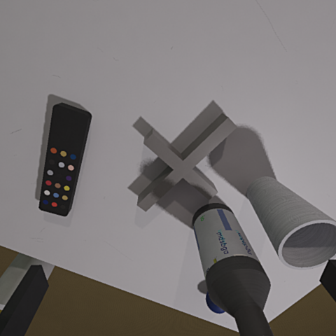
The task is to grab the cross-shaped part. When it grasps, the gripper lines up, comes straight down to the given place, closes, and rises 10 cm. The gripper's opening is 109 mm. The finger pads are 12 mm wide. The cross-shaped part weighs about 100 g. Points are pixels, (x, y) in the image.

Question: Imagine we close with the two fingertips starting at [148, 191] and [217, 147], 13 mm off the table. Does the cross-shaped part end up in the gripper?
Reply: No.
